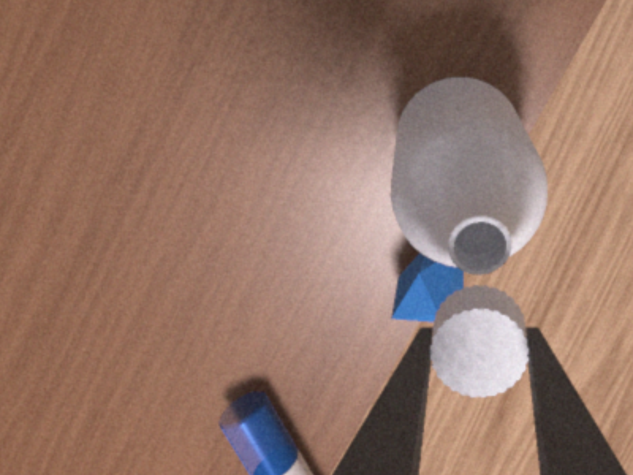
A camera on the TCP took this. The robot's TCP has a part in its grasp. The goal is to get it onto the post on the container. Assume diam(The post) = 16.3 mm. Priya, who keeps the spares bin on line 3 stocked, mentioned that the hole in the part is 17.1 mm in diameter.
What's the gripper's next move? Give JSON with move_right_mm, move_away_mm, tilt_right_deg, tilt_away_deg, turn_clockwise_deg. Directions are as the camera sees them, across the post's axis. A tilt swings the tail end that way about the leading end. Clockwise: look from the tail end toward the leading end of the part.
{"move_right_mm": 3.6, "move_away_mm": -17.9, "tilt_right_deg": 4, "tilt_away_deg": 3, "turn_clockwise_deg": 0}
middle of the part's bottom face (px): [479, 327]
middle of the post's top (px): [480, 246]
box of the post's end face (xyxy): [448, 216, 511, 275]
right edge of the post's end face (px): [511, 240]
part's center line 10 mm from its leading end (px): [479, 348]
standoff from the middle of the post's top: 7.7 mm
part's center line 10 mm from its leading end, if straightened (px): [482, 350]
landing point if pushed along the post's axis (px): [477, 311]
